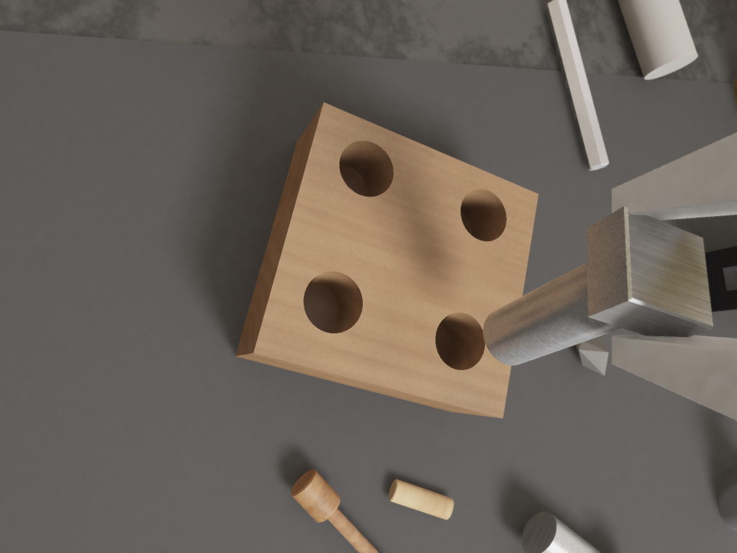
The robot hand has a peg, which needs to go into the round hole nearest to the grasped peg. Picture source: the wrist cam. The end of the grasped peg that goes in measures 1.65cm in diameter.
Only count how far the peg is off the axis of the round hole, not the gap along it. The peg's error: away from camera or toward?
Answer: Away from the camera.
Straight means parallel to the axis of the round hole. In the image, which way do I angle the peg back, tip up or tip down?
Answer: Tip up
